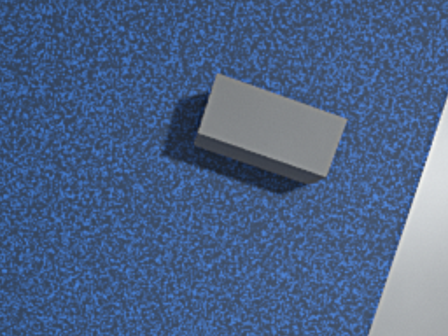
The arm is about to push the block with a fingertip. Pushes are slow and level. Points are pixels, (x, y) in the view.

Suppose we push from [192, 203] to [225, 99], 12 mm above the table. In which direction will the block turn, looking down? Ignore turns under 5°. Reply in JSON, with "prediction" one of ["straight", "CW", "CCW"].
{"prediction": "CW"}

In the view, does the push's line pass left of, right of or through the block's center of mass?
Left of it

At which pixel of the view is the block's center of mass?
[266, 132]
